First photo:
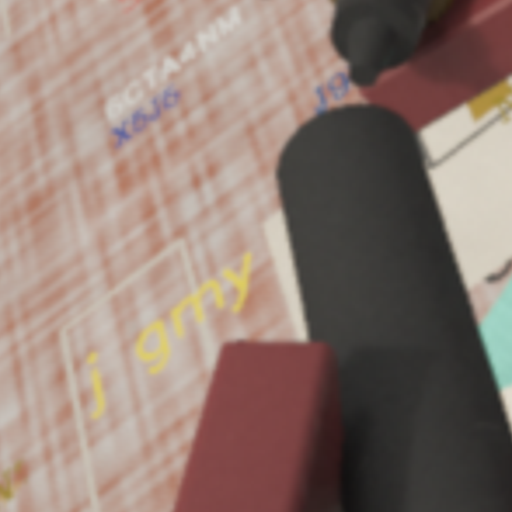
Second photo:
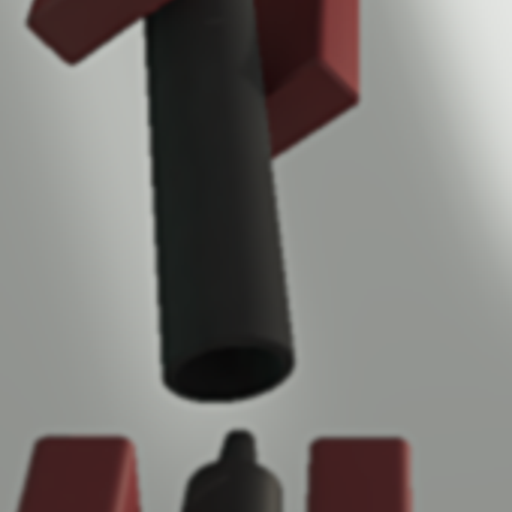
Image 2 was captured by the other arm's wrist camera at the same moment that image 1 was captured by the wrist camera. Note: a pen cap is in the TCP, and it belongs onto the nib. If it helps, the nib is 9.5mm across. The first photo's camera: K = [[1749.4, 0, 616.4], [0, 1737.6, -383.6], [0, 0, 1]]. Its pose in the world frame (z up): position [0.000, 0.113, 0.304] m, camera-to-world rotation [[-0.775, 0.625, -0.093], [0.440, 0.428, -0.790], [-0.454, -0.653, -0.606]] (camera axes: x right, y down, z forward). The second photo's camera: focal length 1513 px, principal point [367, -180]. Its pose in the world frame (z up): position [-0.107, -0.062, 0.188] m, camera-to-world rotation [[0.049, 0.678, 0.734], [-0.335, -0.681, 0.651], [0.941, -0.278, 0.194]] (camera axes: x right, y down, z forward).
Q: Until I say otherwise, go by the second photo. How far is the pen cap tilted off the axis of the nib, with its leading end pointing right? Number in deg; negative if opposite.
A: 11
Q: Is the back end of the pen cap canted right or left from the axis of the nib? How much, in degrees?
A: Left, 11°
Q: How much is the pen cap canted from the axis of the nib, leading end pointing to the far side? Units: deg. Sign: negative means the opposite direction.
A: 17
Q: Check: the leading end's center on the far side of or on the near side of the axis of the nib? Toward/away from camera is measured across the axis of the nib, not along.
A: Far side
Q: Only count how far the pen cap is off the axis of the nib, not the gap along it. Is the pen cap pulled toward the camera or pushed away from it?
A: pushed
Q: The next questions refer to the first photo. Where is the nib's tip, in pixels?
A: [362, 76]
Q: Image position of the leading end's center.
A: [348, 162]
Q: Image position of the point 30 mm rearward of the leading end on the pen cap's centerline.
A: [413, 409]
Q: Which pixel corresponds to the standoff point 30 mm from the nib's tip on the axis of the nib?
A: [296, 327]
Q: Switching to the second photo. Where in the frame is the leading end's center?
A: [229, 373]
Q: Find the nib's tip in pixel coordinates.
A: [239, 439]
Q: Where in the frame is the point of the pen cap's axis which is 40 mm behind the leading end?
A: [201, 44]
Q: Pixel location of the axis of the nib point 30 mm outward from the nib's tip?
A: [262, 217]
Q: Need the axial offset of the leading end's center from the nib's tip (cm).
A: 0.91 cm
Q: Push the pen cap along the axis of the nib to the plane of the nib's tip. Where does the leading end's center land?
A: [220, 449]
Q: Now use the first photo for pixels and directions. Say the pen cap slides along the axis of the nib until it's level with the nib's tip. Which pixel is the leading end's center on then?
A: [365, 95]
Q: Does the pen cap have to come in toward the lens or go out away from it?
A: in
